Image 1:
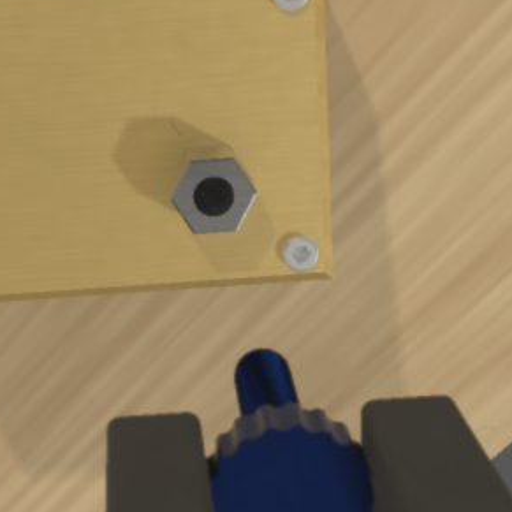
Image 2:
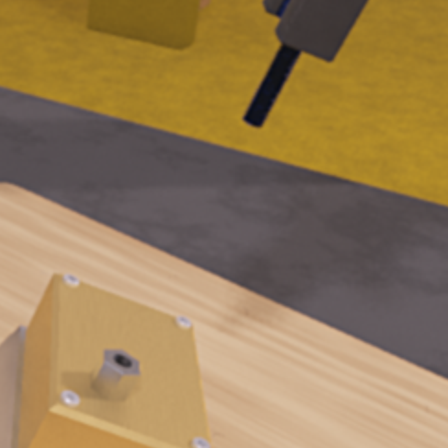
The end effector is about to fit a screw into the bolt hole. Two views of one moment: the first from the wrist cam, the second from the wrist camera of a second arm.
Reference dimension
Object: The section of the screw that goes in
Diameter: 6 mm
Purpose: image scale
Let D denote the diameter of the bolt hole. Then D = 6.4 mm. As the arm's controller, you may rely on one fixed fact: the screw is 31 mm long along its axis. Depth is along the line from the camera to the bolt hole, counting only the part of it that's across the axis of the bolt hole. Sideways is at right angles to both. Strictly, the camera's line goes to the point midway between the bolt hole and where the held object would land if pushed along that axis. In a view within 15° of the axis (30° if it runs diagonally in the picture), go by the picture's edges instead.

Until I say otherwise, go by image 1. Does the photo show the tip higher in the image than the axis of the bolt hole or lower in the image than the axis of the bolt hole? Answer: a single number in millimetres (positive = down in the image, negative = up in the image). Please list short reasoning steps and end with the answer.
Tip at (261, 373), bolt hole at (213, 196)
Gap along the axis ≈ 78.4 mm
Pushed straight in, it lands at (214, 202)
Its miss has a component of 6.1 px down in the image
Scale that way ≈ 6.31 px/mm
Offset = 6.1 / 6.31 = 1.0 mm
Answer: 1.0
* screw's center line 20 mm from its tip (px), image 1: (279, 452)
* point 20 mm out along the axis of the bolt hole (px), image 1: (222, 228)
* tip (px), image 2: (251, 122)
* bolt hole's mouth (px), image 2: (122, 360)
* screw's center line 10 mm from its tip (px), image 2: (270, 86)
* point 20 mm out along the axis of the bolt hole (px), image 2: (152, 307)
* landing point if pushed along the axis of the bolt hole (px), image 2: (119, 359)
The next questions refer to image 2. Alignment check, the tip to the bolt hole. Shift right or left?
right
